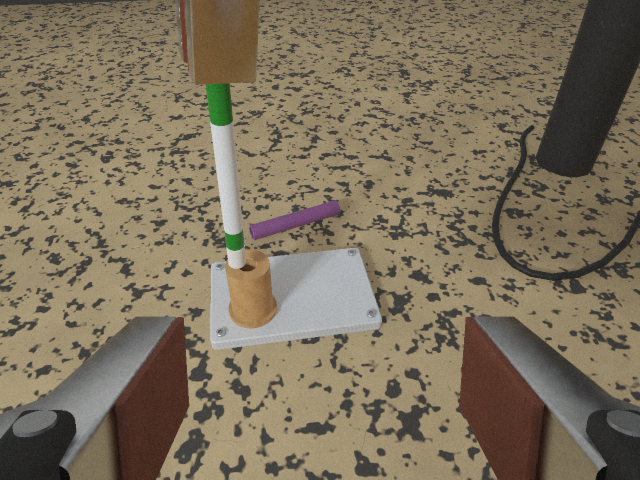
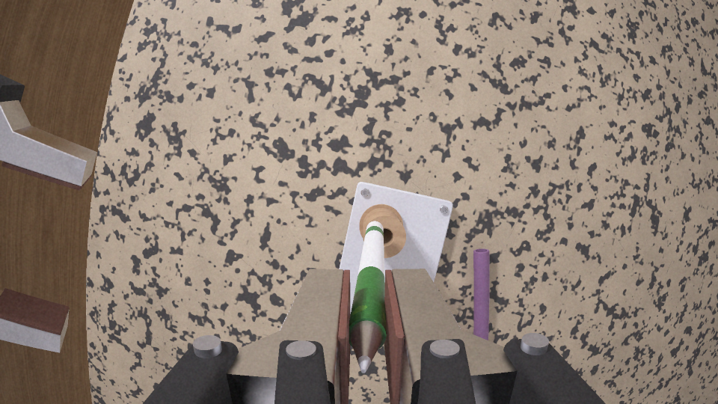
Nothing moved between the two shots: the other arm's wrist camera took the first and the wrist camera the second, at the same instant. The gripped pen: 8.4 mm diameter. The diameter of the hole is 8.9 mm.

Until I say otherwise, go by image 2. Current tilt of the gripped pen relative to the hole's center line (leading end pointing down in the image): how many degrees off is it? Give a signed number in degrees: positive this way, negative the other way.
-1

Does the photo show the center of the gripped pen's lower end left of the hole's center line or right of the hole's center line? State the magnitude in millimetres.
Left, 5 mm

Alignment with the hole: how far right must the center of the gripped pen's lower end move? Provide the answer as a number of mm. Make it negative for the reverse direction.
5

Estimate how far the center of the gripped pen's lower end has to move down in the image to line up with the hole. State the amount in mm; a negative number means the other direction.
6

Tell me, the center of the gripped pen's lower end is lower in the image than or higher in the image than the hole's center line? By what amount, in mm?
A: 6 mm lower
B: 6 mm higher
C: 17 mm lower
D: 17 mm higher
B
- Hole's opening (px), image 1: (247, 264)
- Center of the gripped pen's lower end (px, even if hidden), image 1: (237, 263)
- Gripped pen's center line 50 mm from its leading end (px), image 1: (228, 180)
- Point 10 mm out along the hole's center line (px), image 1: (245, 250)
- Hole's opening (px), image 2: (384, 237)
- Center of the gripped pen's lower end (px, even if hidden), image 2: (374, 229)
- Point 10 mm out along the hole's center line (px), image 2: (386, 241)
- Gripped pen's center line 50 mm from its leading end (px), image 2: (372, 255)
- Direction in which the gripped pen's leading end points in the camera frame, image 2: [0.05, -0.13, 0.99]
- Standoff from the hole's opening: 8 mm
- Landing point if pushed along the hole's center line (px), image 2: (374, 226)
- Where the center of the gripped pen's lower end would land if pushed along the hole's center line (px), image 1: (239, 274)

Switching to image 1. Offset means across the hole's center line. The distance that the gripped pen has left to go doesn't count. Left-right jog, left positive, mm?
-5 mm

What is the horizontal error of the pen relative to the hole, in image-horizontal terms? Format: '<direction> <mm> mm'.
left 5 mm
